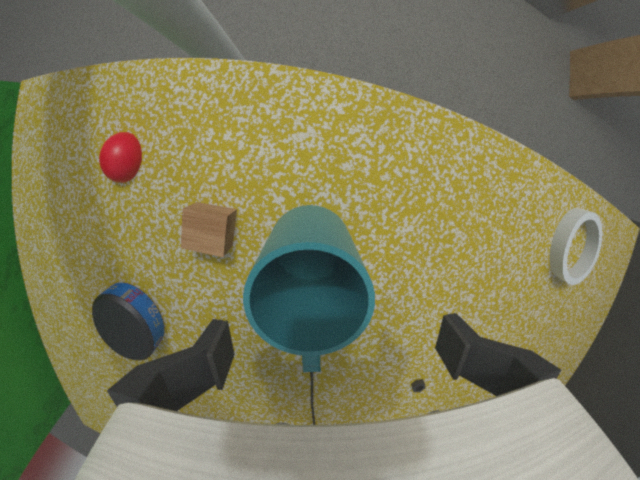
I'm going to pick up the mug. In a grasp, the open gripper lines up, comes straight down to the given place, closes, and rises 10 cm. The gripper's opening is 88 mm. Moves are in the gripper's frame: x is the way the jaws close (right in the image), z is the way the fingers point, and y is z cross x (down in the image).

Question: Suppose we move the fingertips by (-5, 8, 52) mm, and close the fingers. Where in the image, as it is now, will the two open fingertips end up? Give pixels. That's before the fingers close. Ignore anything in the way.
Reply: (247, 295) and (393, 293)

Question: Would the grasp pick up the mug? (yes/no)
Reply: yes

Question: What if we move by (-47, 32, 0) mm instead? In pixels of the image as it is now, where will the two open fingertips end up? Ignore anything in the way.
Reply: (159, 376) and (328, 390)

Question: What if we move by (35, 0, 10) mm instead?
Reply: (316, 325) and (489, 311)
